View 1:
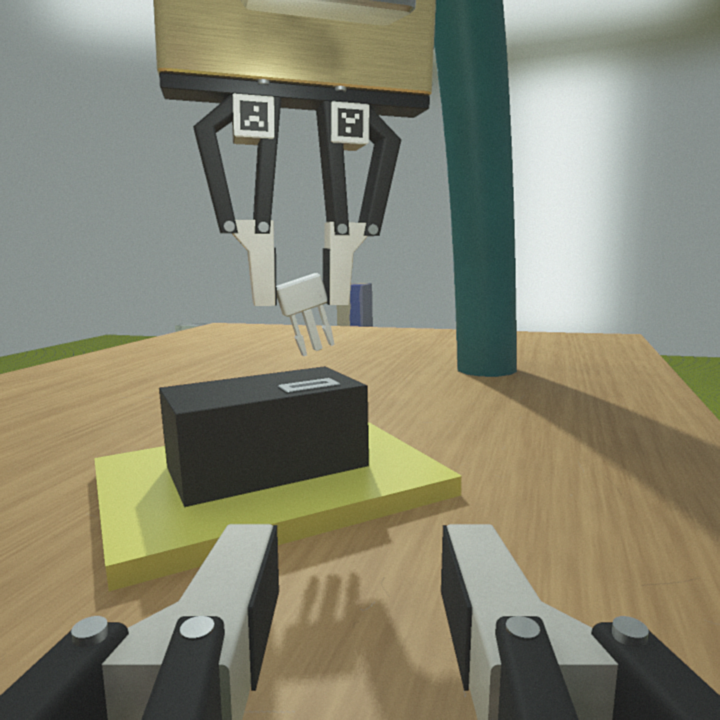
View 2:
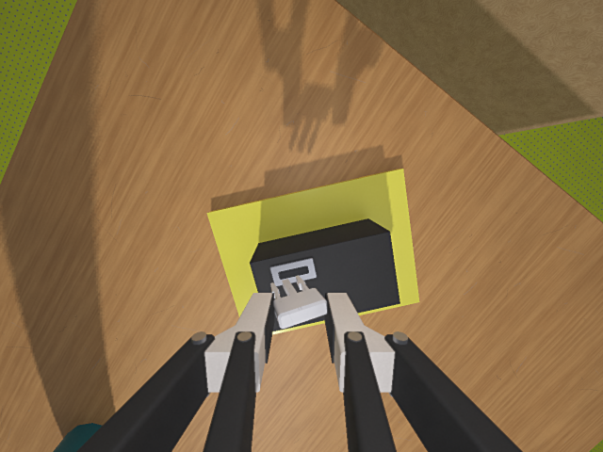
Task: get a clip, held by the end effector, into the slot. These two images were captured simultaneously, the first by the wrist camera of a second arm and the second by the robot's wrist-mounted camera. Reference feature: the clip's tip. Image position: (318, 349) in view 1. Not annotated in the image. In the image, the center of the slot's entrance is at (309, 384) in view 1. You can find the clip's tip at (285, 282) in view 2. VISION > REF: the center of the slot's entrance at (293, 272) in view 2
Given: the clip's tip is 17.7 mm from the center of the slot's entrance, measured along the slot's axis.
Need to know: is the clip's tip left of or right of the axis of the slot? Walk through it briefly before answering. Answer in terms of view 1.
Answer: Tip at (318, 349), slot at (309, 384)
Gap along the axis ≈ 17.7 mm
Pushed straight in, it lands at (319, 384)
Its miss has a component of 10.4 px right
Scale that way ≈ 1.98 px/mm
Offset = 10.4 / 1.98 = 5.3 mm
=> right

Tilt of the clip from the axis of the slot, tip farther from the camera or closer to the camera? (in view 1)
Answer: farther

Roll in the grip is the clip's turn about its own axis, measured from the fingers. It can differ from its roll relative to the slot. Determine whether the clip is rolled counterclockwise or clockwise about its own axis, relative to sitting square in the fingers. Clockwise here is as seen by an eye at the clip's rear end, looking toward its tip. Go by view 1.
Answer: counterclockwise

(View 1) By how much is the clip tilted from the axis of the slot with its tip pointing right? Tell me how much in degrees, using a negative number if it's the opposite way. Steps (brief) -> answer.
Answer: Tip at (318, 349)
30 mm back along its center line: (300, 292)
If it were straight, that would be at (315, 289)
The difference has a component of 15.0 px left
At about 2.07 px/mm, that's 15.0 / 2.07 = 7.2 mm
Its rear end leans asin(7.2 / 30) = 14° that way, so its tip points right
=> 14
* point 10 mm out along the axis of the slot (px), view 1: (308, 365)
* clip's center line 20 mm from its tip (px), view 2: (294, 298)
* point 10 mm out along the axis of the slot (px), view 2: (293, 279)
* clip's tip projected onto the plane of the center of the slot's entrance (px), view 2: (285, 270)
